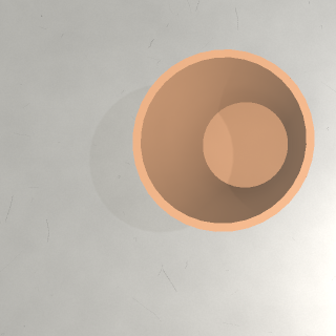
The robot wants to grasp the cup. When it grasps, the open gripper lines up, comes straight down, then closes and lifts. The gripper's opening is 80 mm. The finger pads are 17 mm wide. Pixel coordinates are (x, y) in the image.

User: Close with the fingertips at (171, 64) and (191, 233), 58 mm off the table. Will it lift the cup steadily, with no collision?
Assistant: Yes
